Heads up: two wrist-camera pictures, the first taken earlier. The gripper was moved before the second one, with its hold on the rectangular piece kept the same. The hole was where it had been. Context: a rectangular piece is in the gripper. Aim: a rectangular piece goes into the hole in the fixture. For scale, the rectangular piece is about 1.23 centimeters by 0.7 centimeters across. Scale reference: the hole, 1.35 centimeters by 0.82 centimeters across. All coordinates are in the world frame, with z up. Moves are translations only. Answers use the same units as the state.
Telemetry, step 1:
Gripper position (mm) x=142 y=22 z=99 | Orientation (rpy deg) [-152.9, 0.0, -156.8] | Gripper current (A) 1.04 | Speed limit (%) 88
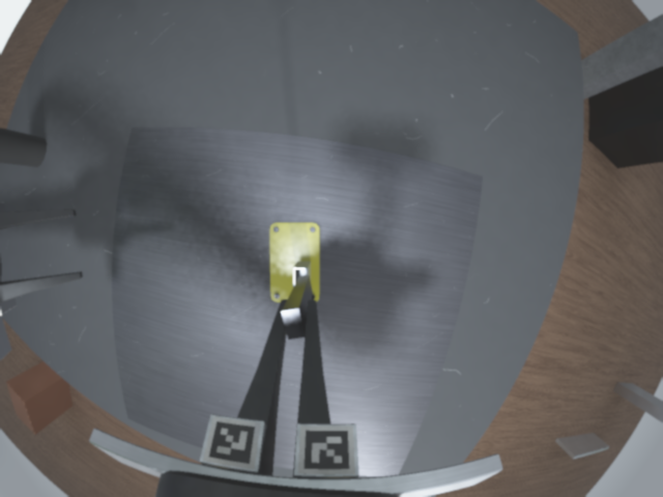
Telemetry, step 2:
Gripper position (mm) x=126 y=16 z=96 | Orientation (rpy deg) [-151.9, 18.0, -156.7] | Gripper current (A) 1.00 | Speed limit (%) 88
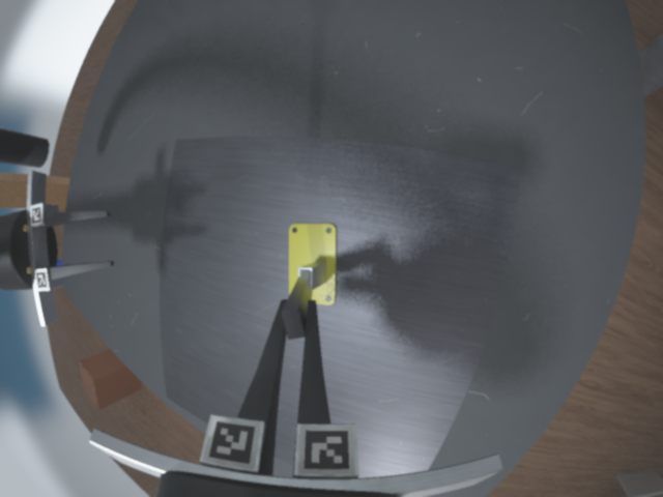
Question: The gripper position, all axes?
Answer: x=126 y=16 z=96

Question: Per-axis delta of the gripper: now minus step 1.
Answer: x=-16 y=-6 z=-3

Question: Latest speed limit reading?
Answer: 88%
